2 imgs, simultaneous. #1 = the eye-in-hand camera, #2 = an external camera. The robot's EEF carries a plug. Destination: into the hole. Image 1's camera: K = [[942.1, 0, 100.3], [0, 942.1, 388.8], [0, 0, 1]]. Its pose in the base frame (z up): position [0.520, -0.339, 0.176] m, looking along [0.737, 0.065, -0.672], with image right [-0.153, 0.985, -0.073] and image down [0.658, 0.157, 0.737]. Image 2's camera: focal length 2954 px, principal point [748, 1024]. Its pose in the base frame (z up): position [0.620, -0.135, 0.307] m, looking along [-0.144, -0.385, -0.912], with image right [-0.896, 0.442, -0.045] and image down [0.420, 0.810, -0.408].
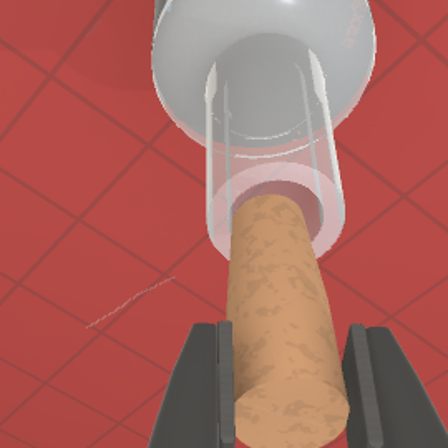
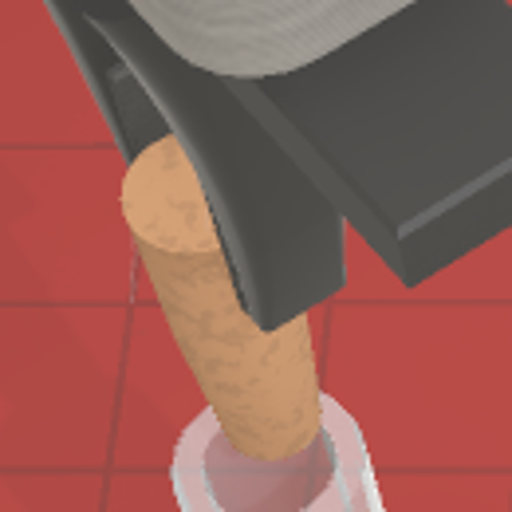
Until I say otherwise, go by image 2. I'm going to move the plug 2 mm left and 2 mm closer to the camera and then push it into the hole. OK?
Yes. It's already straight, so go ahead.
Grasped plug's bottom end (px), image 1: [267, 223]
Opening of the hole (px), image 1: [275, 220]
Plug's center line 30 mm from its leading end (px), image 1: [285, 388]
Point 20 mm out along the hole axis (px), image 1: [283, 318]
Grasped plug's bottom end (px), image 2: [272, 418]
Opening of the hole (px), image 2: [268, 463]
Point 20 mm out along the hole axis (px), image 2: [226, 336]
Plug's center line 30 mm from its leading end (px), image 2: [207, 221]
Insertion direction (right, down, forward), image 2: [0.05, 0.41, 0.91]
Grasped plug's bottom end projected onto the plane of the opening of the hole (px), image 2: [280, 441]
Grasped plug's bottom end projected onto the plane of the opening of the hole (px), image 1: [266, 206]

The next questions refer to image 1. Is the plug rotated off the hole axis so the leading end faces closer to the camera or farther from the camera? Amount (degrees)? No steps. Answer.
Closer, 1 deg

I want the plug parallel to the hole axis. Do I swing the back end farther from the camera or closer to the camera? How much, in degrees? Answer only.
Closer, 1 deg
